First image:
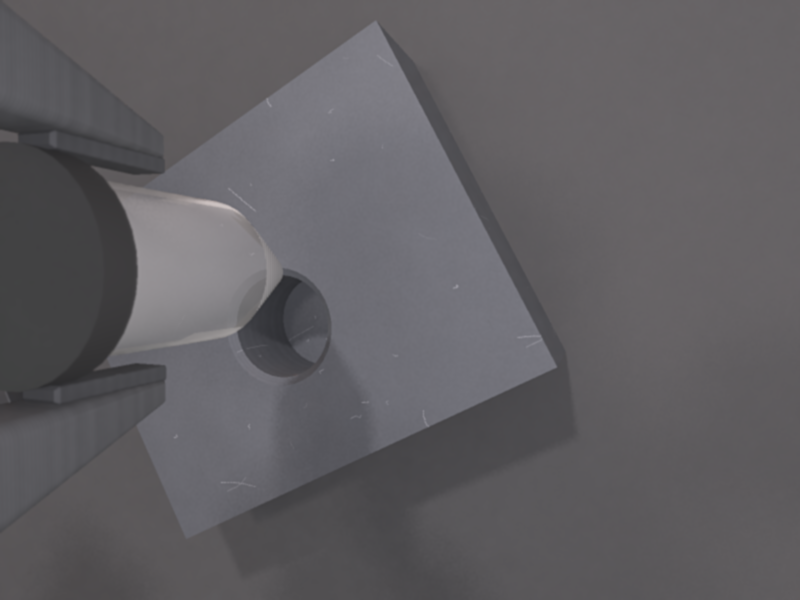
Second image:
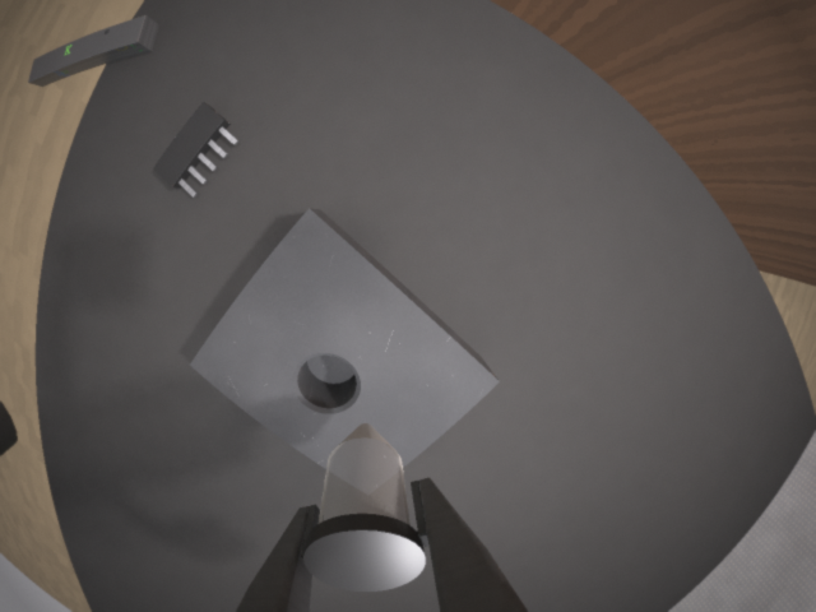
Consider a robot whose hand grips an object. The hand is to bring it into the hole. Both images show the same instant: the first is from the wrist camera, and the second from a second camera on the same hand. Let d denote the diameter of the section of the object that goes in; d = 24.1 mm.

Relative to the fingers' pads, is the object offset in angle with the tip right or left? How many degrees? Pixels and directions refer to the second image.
0 degrees
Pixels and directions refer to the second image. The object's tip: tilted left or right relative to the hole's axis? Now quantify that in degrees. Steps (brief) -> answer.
Tip at [365, 429]
50 mm back along its center line: [364, 535]
If it were straight, that would be at [364, 535]
The difference has a component of 0.0 px right
At about 3.88 px/mm, that's 0.0 / 3.88 = 0.0 mm
Its back end leans asin(0.0 / 50) = 0° that way
=> 0 degrees
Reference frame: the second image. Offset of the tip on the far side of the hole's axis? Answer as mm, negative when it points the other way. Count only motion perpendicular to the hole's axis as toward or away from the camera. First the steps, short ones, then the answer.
The second image: tip at [365, 429], hole at [326, 384]
The first image: tip at [270, 271], hole at [277, 326]
Let g be the gap along the axis, d the offset away from the second image's camera, and s the offset to the right in the second image
s ≈ 17.7 mm
In the second image it looks 13.0 mm out along the axis: 0.48 g + 0.87 d - 0.11 s = 13.0
In the first image it looks -0.2 mm out along the axis: 0.5 g - 0.68 d - 0.53 s = -0.2
Solving: g = 23.8 mm, d = 4.0 mm
=> 4.0
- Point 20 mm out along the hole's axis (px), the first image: [231, 333]
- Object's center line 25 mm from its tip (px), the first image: [194, 270]
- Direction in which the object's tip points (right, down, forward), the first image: [0.32, -0.05, 0.95]
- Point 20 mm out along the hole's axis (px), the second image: [320, 409]
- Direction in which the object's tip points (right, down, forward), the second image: [-0.07, -0.24, 0.97]
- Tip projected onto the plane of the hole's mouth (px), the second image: [366, 398]
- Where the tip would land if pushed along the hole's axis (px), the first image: [320, 272]
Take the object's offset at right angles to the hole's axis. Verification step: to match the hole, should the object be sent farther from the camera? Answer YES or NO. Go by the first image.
YES
